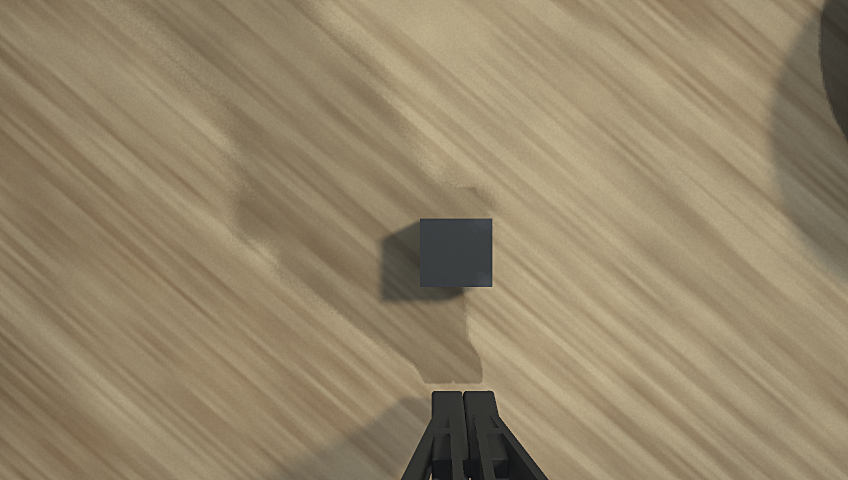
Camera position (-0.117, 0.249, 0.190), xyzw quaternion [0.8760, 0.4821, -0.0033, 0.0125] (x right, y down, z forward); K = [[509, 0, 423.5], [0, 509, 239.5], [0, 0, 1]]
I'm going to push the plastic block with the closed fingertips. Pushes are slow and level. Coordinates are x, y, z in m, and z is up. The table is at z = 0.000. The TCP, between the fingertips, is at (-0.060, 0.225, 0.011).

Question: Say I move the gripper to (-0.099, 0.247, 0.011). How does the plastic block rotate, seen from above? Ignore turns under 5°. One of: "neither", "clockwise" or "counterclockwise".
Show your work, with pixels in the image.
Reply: The push goes from (462, 401) to (457, 276).
In the image, it goes mostly up.
The center of mass is at (455, 251).
The push's line passes through the center of mass.
Pushing up, through the center of mass, slides it with almost no turn.
Answer: neither
